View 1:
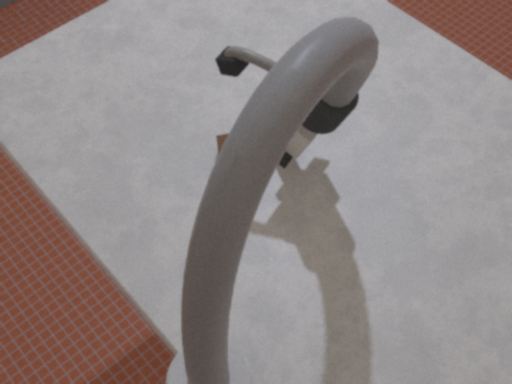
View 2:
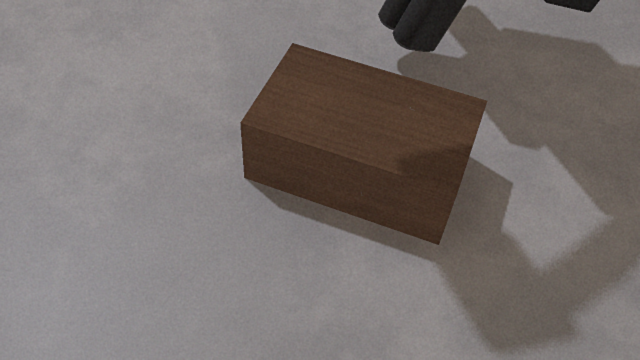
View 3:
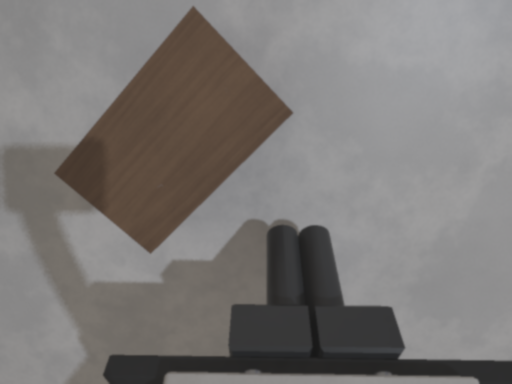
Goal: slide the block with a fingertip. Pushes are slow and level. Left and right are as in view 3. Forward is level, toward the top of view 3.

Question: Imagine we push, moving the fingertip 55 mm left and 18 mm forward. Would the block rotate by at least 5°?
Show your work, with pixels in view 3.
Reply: The push goes from [296, 239] to [164, 198].
In view 3, it goes mostly left.
The center of mass is at [180, 138].
The push's line passes below the center of mass.
Pushing left, below the center of mass, turns it clockwise.
Answer: Yes
